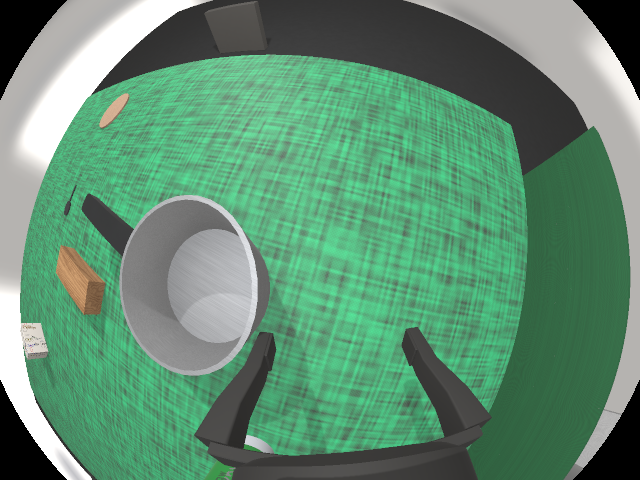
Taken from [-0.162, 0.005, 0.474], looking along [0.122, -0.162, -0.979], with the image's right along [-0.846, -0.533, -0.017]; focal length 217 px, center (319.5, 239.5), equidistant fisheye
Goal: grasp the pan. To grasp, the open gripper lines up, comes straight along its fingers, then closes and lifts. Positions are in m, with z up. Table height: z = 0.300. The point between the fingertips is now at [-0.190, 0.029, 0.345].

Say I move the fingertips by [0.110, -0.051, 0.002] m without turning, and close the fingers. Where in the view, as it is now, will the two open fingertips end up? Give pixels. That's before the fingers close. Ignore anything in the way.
[194, 188] and [298, 180]

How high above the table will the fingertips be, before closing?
0.046 m

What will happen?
A finger hits the pan on the way in.
